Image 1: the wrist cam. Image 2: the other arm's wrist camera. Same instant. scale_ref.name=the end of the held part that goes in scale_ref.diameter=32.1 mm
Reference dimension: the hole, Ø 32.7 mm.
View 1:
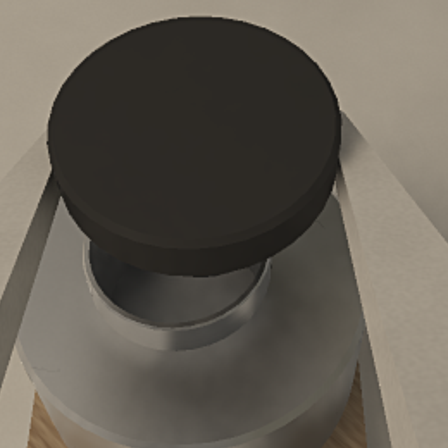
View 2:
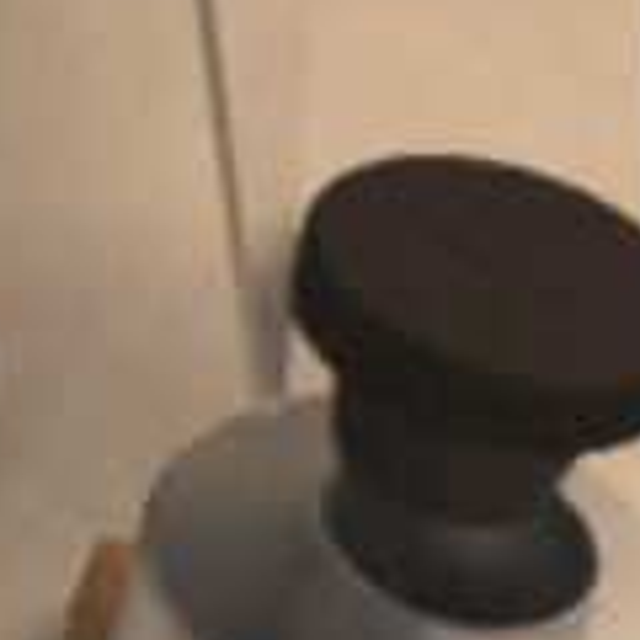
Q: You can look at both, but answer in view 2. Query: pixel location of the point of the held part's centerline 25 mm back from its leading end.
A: (503, 274)
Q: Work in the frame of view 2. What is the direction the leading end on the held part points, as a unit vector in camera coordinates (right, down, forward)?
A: [-0.20, 0.79, 0.58]
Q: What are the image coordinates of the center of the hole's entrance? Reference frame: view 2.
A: (464, 529)
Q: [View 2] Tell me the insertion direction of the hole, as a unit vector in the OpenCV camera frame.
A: [-0.20, 0.77, 0.60]
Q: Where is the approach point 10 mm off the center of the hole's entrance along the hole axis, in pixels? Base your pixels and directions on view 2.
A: (488, 465)
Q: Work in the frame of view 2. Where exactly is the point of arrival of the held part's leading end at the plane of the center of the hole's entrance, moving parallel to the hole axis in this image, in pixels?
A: (418, 522)
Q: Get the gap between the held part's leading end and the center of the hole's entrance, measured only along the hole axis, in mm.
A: 10.7 mm
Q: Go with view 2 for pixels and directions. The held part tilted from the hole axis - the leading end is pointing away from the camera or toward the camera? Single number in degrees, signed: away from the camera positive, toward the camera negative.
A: -2
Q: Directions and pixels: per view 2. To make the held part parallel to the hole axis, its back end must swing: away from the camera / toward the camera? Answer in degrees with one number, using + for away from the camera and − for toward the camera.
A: -2
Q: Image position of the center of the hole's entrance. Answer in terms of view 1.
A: (176, 243)
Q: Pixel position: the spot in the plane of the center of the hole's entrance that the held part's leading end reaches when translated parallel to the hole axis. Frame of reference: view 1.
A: (206, 243)
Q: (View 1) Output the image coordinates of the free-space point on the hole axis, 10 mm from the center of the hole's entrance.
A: (172, 213)
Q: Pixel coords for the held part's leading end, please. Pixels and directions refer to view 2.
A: (442, 452)
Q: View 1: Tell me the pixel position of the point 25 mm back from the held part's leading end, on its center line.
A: (195, 124)
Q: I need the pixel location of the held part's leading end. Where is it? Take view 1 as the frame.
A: (203, 211)
